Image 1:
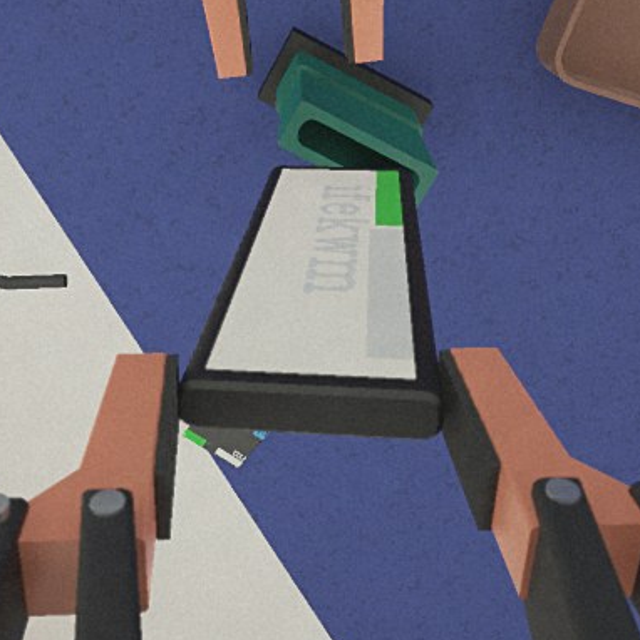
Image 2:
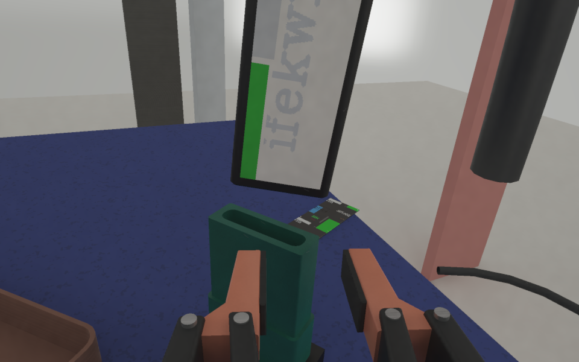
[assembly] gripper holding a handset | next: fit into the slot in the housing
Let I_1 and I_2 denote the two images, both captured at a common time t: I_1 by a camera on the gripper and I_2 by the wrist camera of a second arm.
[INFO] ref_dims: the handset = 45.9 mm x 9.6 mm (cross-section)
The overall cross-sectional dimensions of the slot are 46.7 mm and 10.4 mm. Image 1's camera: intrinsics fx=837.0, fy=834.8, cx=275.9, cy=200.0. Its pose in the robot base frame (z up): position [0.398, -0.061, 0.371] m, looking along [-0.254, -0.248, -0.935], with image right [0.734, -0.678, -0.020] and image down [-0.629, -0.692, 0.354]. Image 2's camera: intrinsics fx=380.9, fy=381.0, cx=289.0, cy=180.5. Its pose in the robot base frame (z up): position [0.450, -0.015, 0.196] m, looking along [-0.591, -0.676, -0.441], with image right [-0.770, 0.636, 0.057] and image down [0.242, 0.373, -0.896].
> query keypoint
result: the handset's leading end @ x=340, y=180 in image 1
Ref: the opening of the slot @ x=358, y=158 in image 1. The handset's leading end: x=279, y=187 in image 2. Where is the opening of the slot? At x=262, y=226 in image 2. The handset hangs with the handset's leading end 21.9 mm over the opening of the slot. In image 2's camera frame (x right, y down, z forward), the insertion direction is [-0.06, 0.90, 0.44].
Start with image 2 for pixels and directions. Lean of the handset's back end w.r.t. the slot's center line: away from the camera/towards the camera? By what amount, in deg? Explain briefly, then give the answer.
If it were straight, the handset would be seen about 63° from end-on
It's seen about 60° from end-on
Its back end leans 63 - 60 = 3° towards the camera, so its tip points away from the camera
So: towards, 3 deg
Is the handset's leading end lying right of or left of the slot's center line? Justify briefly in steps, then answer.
Tip at x=279, y=187, slot at x=262, y=226
Gap along the axis ≈ 21.9 mm
Pushed straight in, it lands at x=277, y=227
Its miss has a component of 15.1 px right
Scale that way ≈ 2.03 px/mm
Offset = 15.1 / 2.03 = 7.4 mm
So: right
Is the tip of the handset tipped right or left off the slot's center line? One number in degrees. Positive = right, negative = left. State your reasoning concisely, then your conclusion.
Tip at x=279, y=187
50 mm back along its center line: x=296, y=81
If it were straight, that would be at x=284, y=79
The difference has a component of 11.2 px right
At about 2.46 px/mm, that's 11.2 / 2.46 = 4.6 mm
Its back end leans asin(4.6 / 50) = 5° that way, so its tip points left
So: -5
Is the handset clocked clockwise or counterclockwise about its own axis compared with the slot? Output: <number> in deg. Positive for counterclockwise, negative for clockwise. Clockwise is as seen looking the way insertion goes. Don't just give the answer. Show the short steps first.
Across its tip, its midline runs from x=232, y=180 to x=325, y=194
Matched to the slot, that would run from x=242, y=171 to x=320, y=205
So it's rolled about 29° counterclockwise
So: +29
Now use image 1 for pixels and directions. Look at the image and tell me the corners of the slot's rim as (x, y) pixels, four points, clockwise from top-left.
x=306, y=115, x=424, y=175, x=408, y=200, x=292, y=140
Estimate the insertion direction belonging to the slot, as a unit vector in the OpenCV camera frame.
[0.02, -0.35, 0.93]
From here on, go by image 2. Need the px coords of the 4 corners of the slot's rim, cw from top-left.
x=218, y=216, x=231, y=207, x=308, y=237, x=298, y=248
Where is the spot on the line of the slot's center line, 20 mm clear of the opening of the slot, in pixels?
x=263, y=190
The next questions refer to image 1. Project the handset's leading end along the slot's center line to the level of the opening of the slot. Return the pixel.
x=337, y=159
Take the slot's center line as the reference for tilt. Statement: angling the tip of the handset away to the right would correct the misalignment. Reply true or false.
false
